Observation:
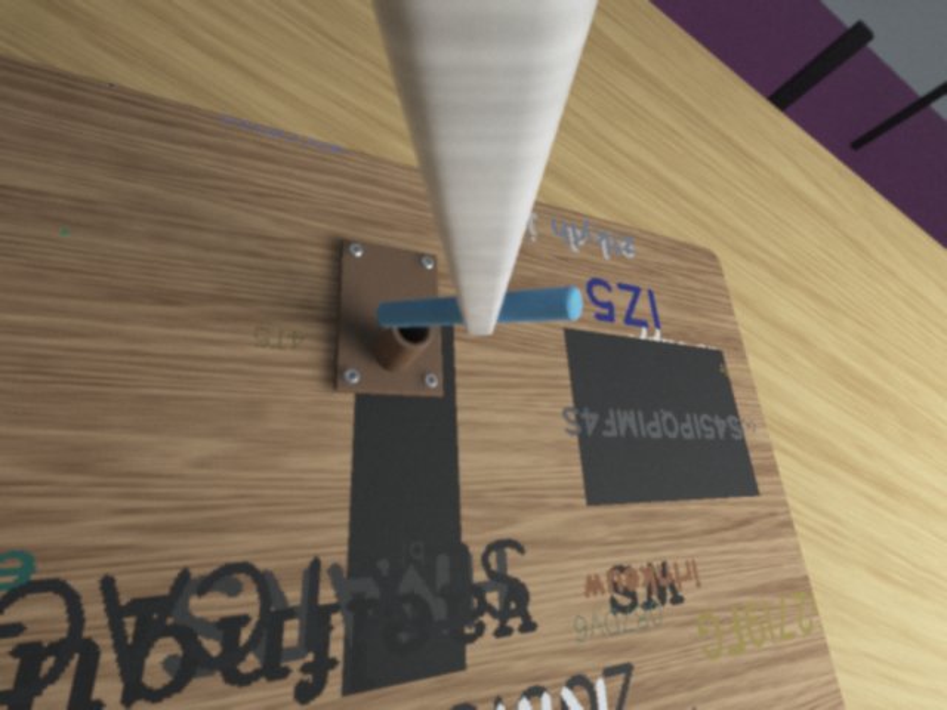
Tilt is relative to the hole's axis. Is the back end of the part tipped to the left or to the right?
right
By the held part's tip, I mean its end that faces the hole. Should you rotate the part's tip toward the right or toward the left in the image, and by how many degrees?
Toward the right, 32°
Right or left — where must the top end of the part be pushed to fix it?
It must be pushed to the left.
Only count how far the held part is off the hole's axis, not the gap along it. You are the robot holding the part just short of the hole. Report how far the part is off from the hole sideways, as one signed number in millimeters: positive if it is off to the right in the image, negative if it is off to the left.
-10 mm
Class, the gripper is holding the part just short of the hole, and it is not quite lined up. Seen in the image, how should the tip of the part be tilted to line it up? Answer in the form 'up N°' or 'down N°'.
down 13°
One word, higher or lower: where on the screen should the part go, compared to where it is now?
lower
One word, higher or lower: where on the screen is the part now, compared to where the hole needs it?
higher
